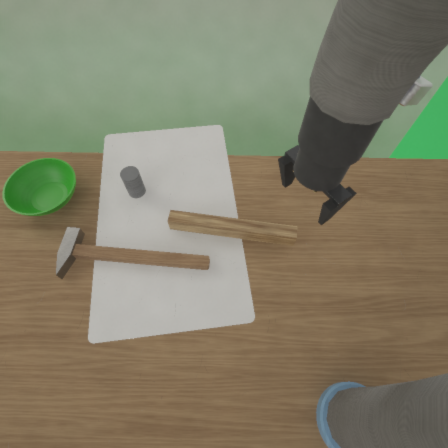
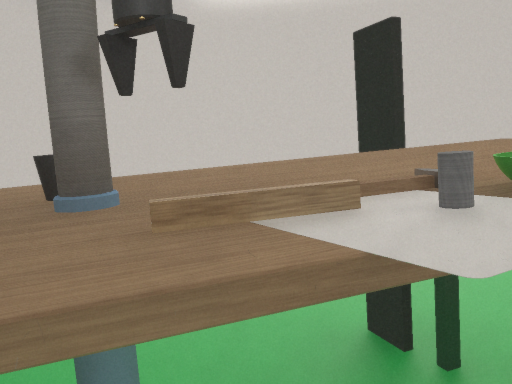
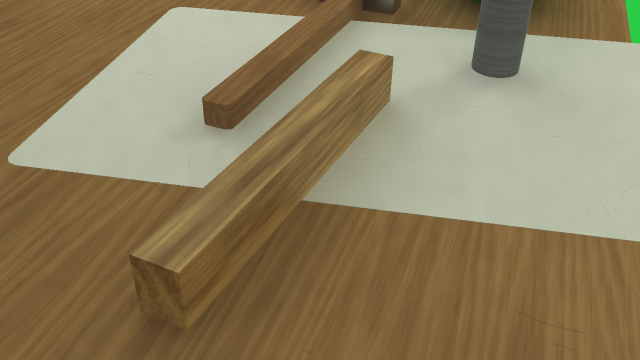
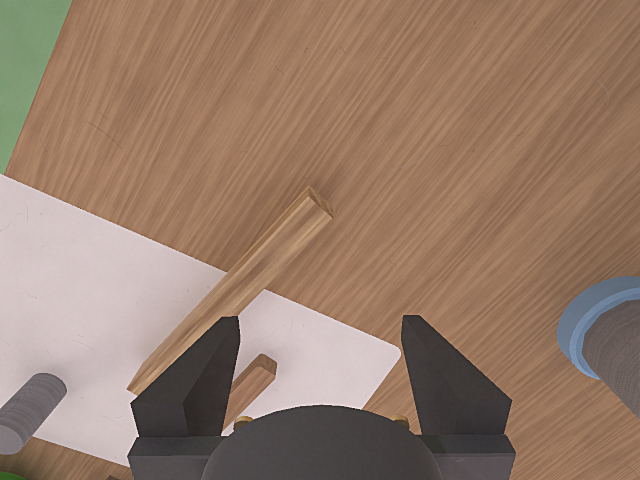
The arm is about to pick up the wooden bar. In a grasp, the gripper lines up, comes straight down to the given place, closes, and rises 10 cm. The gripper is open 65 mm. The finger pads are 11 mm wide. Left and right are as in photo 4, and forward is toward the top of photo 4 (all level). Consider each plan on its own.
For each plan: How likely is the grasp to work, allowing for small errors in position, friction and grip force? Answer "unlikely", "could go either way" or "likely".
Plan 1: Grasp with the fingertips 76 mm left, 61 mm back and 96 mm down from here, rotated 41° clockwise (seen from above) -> unlikely
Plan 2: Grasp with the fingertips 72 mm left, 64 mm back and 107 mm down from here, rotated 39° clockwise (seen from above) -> could go either way
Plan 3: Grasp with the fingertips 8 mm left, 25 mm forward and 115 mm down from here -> unlikely
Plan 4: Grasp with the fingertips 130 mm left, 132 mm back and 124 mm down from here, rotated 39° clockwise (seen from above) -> likely
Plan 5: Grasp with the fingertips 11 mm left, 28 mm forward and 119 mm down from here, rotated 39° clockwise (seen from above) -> likely
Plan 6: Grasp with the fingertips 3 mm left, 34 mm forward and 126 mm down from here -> unlikely
